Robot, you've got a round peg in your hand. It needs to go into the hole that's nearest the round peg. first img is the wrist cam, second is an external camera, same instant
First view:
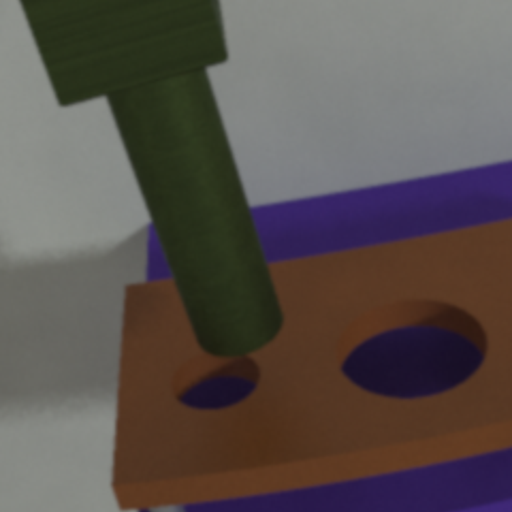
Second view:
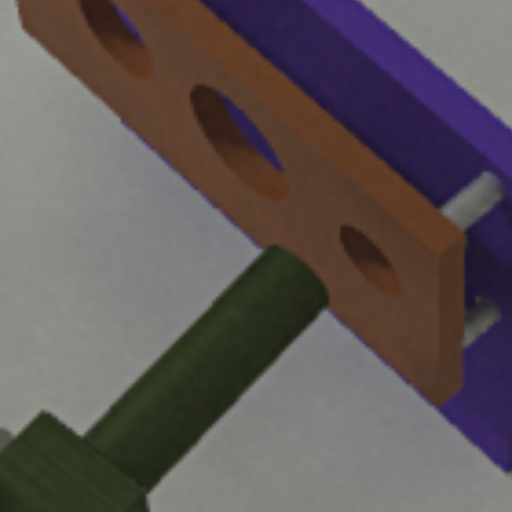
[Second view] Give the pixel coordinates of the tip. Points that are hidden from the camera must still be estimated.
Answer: (297, 276)

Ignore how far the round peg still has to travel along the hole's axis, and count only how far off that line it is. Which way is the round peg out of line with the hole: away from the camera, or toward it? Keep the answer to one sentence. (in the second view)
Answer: It is out of line away from the camera.

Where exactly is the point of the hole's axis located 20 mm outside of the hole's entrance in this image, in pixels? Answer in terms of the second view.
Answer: (277, 337)

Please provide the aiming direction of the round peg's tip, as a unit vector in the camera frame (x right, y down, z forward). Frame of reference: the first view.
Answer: [0.28, 0.89, 0.36]

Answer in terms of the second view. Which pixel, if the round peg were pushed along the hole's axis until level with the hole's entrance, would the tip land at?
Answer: (346, 236)

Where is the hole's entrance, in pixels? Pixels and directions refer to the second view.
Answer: (369, 260)

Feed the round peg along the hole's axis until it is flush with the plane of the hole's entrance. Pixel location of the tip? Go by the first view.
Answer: (249, 379)

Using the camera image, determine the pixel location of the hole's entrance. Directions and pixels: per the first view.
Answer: (215, 379)

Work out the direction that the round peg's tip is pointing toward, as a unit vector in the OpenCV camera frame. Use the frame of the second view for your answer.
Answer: [0.64, -0.65, 0.41]

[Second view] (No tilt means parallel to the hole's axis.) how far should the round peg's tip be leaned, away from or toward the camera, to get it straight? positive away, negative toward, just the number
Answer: -3°

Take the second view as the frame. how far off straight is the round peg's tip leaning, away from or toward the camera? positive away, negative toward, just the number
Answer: +3°

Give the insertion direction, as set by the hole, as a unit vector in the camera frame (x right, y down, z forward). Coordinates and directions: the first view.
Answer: [0.17, 0.92, 0.36]

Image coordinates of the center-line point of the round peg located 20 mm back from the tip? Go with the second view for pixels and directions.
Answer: (213, 363)

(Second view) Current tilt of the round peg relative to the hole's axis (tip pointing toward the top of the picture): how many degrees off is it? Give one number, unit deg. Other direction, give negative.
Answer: 6

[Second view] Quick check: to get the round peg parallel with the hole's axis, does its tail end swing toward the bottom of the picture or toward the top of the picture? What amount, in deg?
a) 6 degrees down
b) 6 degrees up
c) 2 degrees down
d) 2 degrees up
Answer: b

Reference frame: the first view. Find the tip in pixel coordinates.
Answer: (239, 326)

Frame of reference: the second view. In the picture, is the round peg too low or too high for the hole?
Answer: It's too high in the picture.

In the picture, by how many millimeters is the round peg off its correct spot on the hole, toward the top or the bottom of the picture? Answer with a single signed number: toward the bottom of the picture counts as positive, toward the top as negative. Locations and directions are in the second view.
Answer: -5.3 mm

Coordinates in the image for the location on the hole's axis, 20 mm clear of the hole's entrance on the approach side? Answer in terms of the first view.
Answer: (193, 277)

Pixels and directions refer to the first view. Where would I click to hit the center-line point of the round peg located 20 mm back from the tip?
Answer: (202, 218)
